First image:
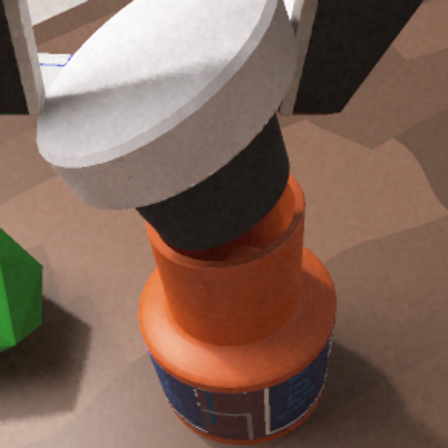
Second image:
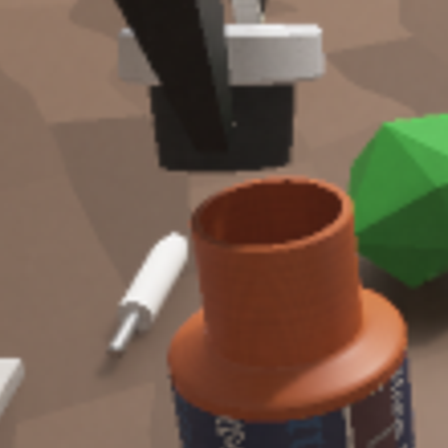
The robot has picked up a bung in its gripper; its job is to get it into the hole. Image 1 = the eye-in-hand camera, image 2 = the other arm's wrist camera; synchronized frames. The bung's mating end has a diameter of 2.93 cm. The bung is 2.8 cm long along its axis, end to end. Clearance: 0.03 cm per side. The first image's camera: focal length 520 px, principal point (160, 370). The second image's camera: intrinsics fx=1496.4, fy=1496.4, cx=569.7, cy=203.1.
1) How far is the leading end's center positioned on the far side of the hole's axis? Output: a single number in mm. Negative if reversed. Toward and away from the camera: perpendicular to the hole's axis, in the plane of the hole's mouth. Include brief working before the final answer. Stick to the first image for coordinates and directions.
The first image: leading end at (219, 192), hole at (223, 207)
The second image: leading end at (225, 164), hole at (271, 211)
Let g be the gap along the axis, d the offset away from the first image's camera, and s the offset to the right in the first image
s ≈ -0.3 mm
In the first image it looks 2.8 mm out along the axis: 0.74 g + 0.67 d = 2.8
In the second image it looks -8.1 mm across the axis (right is positive): 0.98 d - 0.18 s = -8.1
Solving: g = 11.3 mm, d = -8.3 mm
Final answer: -8.3

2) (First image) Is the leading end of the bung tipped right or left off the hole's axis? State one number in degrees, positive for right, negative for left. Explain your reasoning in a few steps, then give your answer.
Leading end at (219, 192)
20 mm back along its center line: (167, 101)
If it were straight, that would be at (207, 89)
The difference has a component of 41.6 px left
At about 6.47 px/mm, that's 41.6 / 6.47 = 6.4 mm
Its tail end leans asin(6.4 / 20) = 19° that way, so its leading end points right
Final answer: 19

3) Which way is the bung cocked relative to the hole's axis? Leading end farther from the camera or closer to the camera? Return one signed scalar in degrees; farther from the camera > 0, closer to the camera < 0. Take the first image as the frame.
-2
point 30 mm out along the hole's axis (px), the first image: (206, 67)
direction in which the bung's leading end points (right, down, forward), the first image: [0.50, 0.46, 0.73]
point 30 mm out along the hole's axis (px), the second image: (255, 80)
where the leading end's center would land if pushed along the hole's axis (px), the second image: (232, 212)
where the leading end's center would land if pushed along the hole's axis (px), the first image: (224, 236)
